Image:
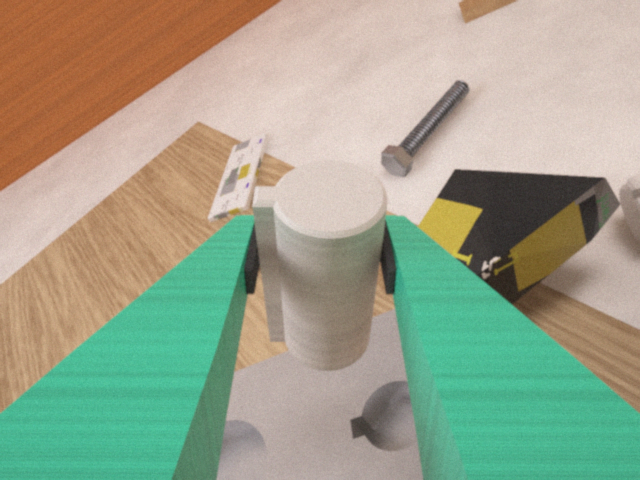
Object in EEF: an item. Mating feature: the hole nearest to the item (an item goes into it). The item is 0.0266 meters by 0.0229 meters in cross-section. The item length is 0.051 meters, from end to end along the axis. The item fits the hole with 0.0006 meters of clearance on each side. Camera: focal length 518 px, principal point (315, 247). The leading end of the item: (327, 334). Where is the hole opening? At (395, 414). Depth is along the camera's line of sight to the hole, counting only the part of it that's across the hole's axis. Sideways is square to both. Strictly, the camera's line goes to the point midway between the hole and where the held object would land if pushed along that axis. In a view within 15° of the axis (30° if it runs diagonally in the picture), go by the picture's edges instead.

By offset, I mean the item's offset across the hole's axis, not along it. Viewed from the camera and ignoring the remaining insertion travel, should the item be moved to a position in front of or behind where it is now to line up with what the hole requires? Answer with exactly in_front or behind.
in_front

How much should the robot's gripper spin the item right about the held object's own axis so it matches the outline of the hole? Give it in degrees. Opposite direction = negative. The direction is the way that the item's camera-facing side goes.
7

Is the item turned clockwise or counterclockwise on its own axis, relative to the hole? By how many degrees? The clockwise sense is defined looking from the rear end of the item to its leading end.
clockwise, 7°

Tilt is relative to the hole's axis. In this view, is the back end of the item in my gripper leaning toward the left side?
No

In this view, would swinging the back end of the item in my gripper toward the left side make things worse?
No

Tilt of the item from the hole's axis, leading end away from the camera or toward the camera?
away

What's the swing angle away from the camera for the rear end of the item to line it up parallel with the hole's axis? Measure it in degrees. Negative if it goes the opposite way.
18

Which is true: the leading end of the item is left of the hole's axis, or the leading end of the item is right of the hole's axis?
left

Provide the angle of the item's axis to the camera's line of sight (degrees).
33°

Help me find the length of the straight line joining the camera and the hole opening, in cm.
17.8 cm

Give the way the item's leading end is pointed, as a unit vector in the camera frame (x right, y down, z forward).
[0.01, 0.67, 0.74]

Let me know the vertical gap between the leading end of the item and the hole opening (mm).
47.0 mm

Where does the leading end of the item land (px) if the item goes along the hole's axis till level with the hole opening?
(391, 414)

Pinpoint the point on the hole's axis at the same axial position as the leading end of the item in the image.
(331, 334)

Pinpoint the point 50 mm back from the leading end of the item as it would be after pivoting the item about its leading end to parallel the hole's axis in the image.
(222, 204)
